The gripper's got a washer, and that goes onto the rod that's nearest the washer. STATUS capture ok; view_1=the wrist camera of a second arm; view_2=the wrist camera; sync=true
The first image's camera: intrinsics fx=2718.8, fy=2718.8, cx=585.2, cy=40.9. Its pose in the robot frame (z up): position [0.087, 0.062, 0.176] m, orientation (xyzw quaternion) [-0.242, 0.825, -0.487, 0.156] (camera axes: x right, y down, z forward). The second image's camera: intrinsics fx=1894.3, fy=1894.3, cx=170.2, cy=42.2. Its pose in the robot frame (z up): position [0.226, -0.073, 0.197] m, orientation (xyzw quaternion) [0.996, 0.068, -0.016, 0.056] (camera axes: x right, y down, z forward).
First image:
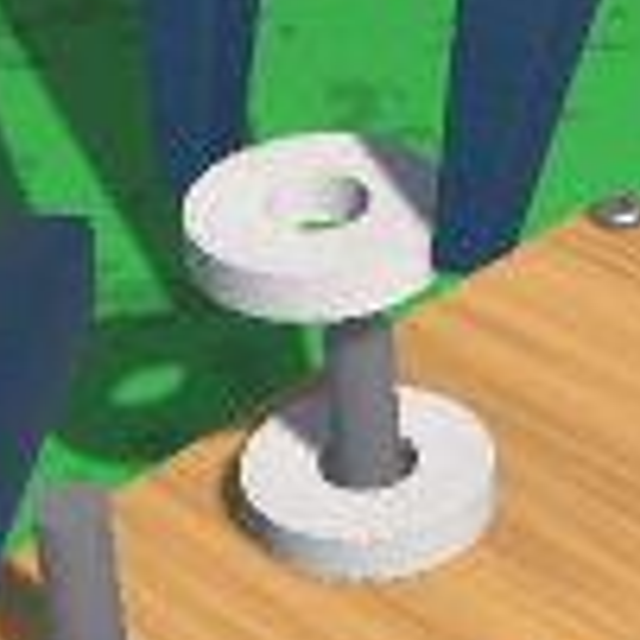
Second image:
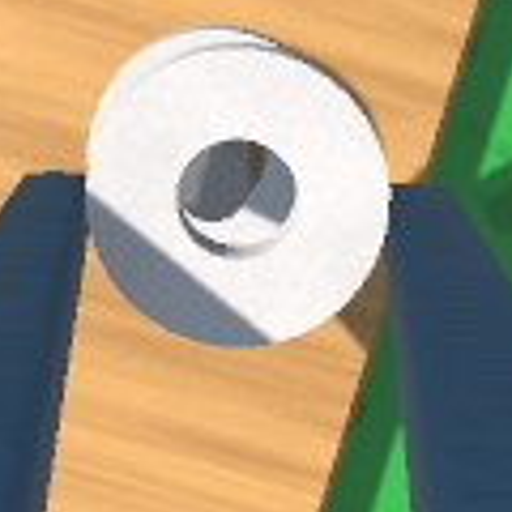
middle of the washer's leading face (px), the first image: [321, 248]
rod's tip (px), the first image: [357, 331]
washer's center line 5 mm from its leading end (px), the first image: [317, 203]
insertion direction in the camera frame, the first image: [0.02, 0.88, 0.48]
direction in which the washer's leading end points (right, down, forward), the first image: [0.02, 0.88, 0.48]
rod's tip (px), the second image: [212, 185]
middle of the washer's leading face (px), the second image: [237, 187]
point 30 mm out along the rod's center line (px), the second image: [205, 259]
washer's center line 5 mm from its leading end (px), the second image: [237, 198]
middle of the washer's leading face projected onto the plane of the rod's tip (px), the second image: [237, 167]
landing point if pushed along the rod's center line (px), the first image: [328, 334]
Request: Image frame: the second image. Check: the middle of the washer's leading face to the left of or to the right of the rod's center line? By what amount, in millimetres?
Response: 2 mm right
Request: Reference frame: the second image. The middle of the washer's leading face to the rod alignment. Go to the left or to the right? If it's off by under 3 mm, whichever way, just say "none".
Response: none
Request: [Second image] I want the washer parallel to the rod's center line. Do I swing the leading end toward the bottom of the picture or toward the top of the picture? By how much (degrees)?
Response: 0°
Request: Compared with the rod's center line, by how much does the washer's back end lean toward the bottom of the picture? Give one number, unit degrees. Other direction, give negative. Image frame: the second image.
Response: 0
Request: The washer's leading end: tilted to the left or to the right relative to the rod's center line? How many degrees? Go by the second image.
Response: 0°
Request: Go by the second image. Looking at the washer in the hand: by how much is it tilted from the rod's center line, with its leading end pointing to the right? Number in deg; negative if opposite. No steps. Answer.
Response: 0
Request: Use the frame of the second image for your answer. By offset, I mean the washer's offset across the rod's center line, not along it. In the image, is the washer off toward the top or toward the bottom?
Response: Top
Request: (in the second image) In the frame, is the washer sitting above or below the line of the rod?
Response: Above
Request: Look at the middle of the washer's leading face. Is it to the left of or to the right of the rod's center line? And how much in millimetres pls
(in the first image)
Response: 3 mm left
